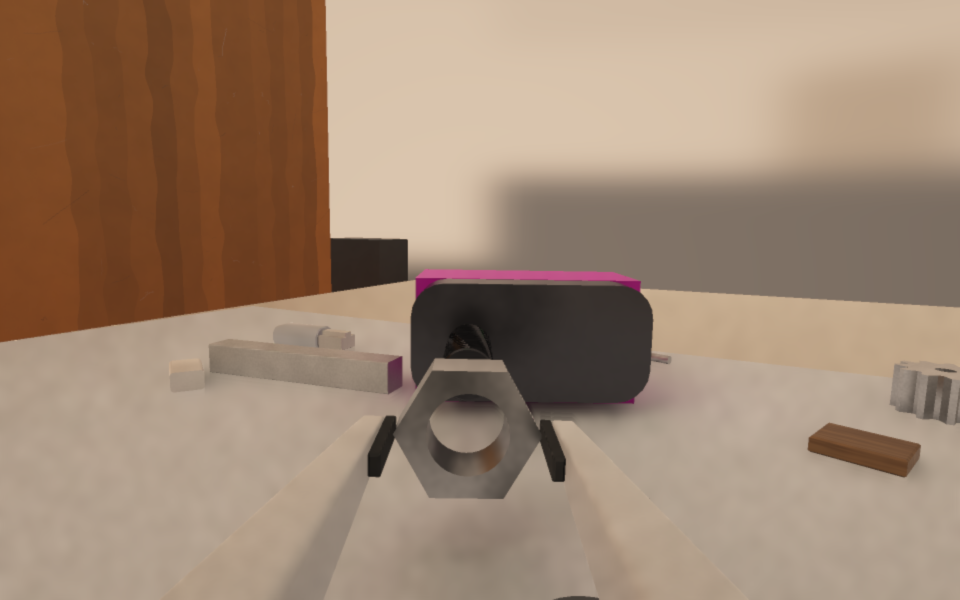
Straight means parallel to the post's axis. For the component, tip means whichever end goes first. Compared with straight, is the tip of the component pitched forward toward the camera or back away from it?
The tip is pitched back away from the camera.

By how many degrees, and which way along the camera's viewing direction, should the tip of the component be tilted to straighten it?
4° toward the camera
